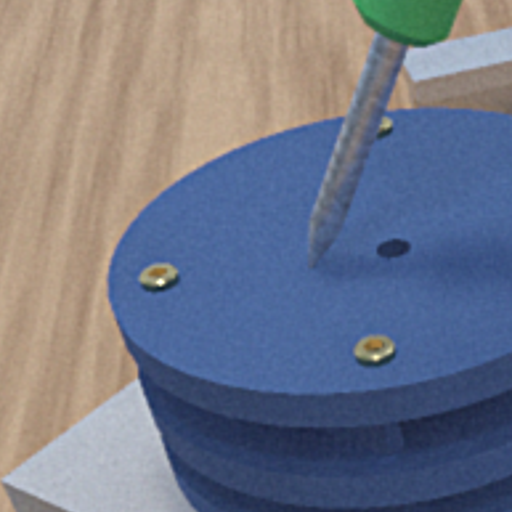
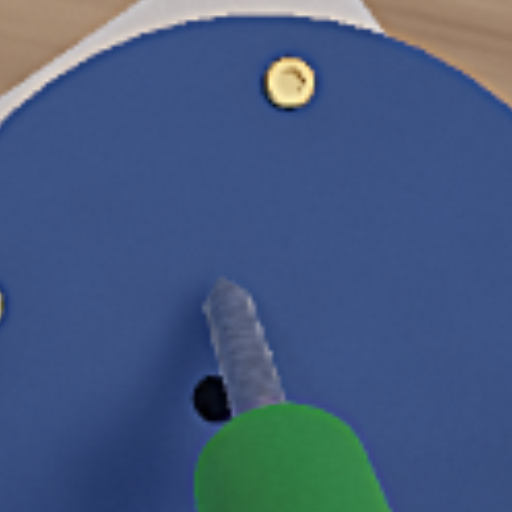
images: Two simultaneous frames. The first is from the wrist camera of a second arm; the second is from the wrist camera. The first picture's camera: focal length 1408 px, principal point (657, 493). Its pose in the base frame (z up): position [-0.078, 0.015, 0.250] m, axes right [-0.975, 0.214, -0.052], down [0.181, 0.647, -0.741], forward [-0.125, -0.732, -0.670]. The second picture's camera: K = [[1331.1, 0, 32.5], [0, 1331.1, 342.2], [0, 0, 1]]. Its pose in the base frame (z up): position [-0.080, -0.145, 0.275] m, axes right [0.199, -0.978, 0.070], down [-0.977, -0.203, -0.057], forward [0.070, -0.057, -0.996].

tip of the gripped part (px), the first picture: (310, 267)
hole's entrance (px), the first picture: (393, 248)
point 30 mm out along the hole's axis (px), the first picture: (354, 60)
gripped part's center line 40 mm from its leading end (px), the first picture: (399, 19)
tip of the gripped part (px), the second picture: (220, 279)
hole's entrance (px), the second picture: (217, 398)
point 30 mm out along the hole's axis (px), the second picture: (292, 393)
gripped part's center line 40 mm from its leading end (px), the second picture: (279, 476)
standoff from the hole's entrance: 0.3 mm
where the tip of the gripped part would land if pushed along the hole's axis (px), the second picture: (219, 279)
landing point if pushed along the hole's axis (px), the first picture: (310, 269)
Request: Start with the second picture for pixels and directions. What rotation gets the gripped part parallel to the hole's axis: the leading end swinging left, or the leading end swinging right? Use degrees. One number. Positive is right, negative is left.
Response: -4
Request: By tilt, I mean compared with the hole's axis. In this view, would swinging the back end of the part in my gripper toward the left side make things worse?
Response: Yes
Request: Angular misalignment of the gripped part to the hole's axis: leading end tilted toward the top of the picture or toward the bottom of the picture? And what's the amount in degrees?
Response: up, 29 degrees
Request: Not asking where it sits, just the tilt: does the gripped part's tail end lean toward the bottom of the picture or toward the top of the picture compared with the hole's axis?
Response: down
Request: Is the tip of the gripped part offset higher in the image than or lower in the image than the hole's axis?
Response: higher
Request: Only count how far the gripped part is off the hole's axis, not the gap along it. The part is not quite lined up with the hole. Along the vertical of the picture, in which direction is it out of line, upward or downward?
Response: Upward
